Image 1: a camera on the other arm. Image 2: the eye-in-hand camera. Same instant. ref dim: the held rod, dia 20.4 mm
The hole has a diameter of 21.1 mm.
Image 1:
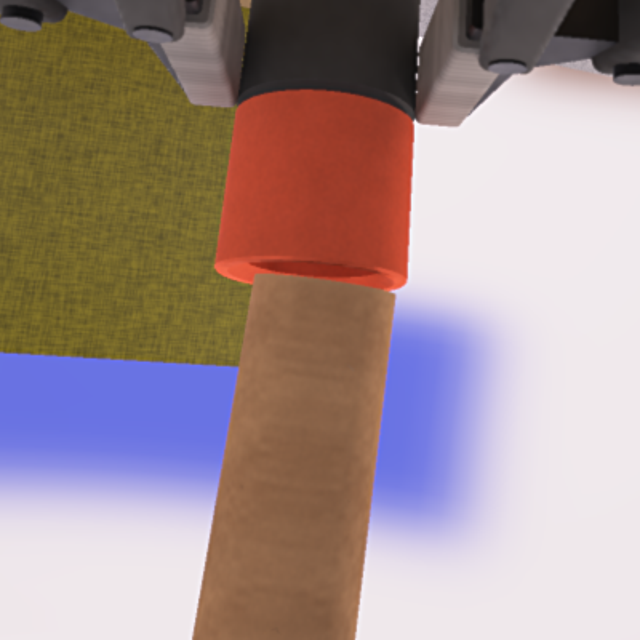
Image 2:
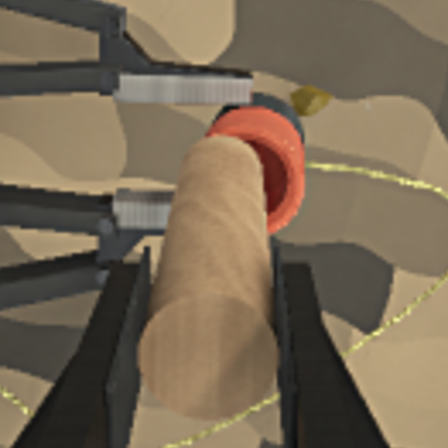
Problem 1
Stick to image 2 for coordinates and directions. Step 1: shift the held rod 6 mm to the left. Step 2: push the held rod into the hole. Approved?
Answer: No. That move goes the wrong way. Tilt the held rod's back end 6° to the left and 2° nearer to the camera, pivoting on its tip. Shift the held rod 6 mm to the right. Then guide it straight in.
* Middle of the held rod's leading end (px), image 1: (325,285)
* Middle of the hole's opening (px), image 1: (311,278)
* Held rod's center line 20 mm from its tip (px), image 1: (303,436)
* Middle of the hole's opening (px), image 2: (245,183)
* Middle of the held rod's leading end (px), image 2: (220,175)
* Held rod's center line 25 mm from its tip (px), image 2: (218,214)
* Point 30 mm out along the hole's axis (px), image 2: (234,224)
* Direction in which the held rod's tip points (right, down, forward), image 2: [0.00, -0.20, 0.98]
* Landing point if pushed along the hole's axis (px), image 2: (221,173)
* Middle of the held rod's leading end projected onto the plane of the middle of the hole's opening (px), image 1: (326,272)
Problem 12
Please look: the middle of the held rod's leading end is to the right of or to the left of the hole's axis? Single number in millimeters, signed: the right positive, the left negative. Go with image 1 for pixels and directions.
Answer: 2
